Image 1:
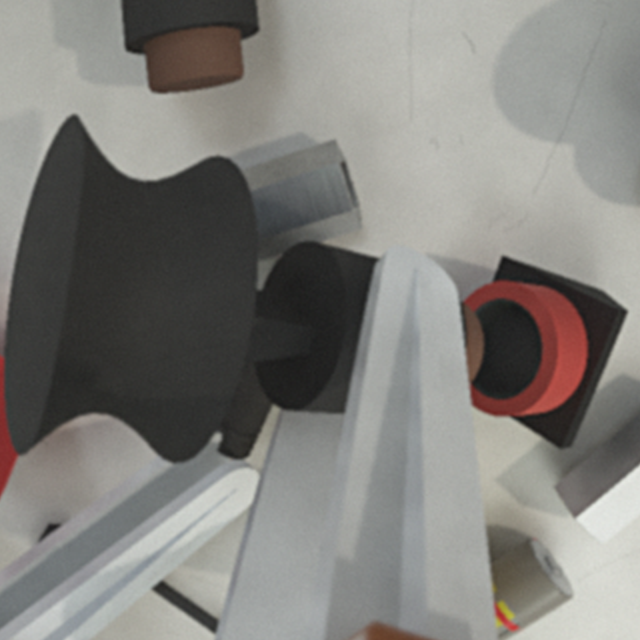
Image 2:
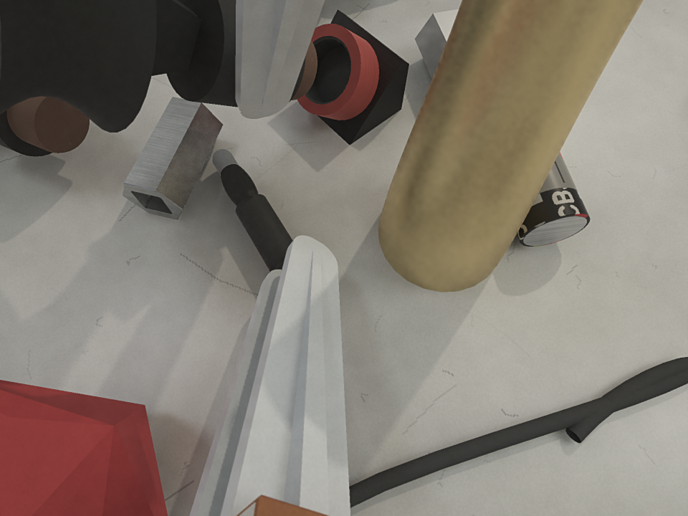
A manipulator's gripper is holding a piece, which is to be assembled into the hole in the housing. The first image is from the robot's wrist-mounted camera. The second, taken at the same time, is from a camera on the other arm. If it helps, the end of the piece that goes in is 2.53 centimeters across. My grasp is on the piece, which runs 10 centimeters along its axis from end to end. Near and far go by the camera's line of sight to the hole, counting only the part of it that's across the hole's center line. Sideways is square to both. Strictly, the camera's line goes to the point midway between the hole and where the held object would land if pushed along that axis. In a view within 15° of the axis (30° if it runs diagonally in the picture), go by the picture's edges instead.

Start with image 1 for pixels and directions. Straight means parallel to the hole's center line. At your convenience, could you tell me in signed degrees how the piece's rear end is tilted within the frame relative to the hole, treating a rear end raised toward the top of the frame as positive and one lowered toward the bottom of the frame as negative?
+6°

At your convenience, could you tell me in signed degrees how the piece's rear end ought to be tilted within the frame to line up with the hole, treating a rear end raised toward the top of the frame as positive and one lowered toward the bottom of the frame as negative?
-6°

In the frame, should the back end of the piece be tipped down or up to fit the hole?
down

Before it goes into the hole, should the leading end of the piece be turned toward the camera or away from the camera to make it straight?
away

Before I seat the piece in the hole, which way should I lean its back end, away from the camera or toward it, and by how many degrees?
Toward the camera, by 4 degrees.

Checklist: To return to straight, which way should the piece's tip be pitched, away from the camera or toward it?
The tip should be pitched 4° away from the camera.

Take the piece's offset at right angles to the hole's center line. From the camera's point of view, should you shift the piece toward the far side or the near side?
The near side

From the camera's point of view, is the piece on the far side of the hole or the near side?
The far side
